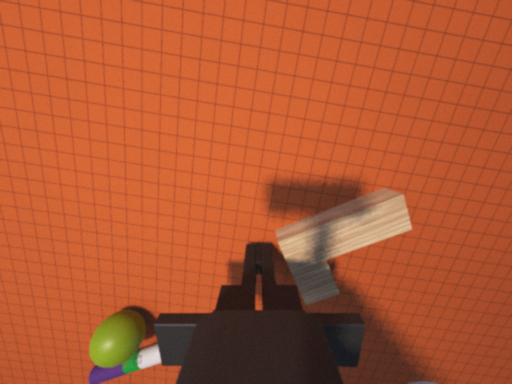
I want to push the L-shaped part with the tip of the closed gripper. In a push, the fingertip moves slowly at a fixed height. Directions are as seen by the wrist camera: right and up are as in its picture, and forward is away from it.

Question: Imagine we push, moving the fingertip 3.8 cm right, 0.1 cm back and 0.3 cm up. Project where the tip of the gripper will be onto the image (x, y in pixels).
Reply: [304, 244]

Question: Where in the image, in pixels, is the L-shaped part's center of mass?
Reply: [330, 242]

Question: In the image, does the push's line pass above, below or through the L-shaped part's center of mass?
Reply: Through it

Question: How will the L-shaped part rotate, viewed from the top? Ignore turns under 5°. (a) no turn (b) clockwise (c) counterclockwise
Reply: a

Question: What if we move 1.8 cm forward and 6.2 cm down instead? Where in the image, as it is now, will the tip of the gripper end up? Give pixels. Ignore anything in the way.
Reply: [258, 309]

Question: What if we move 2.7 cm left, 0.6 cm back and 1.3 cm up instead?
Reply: [224, 234]

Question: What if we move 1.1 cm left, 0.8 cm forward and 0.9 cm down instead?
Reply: [246, 255]
